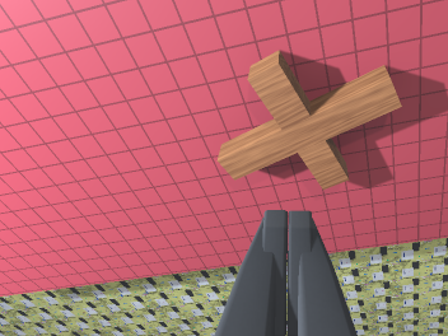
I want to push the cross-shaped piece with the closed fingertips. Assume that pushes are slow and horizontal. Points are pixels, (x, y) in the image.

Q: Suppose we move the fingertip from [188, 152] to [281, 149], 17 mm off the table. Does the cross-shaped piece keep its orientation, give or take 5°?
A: No
